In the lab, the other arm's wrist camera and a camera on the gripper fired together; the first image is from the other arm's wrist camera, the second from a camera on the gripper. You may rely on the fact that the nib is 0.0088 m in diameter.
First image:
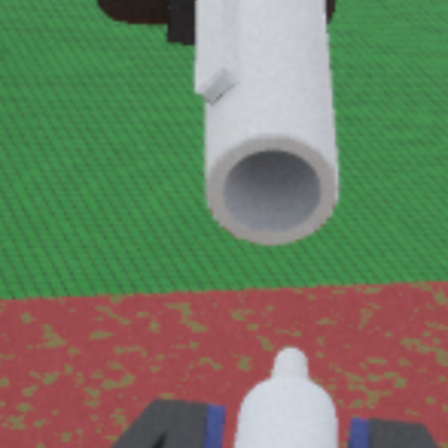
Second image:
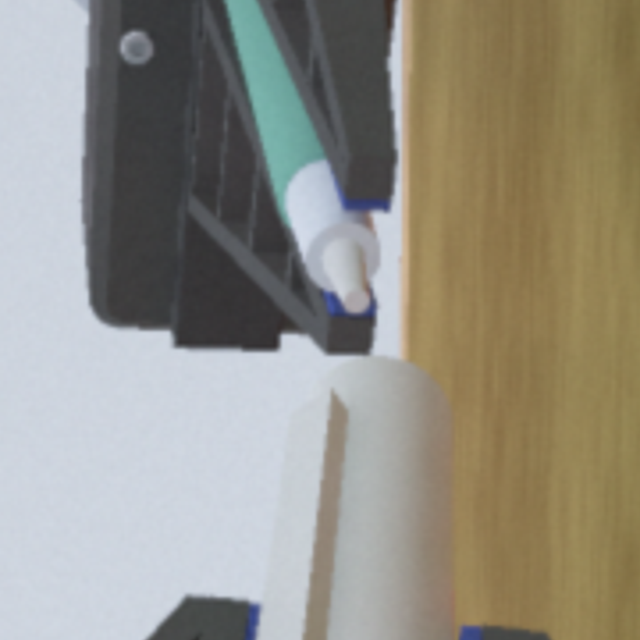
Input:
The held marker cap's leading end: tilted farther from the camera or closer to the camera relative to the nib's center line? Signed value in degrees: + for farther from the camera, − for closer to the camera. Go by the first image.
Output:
11

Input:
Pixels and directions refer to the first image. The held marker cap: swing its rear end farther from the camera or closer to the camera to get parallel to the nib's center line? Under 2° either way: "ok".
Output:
Farther

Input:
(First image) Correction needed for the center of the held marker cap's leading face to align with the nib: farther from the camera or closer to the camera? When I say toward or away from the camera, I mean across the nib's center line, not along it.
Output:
Farther

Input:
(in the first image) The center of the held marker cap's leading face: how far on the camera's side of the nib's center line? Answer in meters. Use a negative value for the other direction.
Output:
0.0028

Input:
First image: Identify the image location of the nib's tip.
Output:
(291, 361)

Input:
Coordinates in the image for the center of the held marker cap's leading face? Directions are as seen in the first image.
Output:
(272, 191)

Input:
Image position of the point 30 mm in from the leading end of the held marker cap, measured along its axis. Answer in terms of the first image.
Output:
(267, 42)

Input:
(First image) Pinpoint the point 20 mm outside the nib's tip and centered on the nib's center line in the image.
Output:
(296, 263)

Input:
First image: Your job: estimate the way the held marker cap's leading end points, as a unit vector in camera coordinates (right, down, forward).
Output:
[-0.01, 0.69, -0.72]

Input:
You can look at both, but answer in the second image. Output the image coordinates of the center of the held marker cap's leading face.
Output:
(376, 425)

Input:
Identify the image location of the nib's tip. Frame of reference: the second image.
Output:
(356, 301)

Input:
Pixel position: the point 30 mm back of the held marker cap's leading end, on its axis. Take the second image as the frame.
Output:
(365, 593)

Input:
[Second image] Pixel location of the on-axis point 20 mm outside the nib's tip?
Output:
(385, 398)

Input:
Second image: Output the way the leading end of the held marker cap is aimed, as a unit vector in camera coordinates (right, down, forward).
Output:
[0.08, -0.54, 0.84]

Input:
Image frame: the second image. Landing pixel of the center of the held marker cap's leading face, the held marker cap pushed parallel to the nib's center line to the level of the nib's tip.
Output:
(332, 272)

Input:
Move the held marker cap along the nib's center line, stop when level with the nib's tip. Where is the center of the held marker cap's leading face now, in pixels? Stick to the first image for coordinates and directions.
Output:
(259, 330)

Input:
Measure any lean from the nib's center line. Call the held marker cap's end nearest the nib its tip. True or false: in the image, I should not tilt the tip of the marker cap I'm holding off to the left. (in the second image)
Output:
False
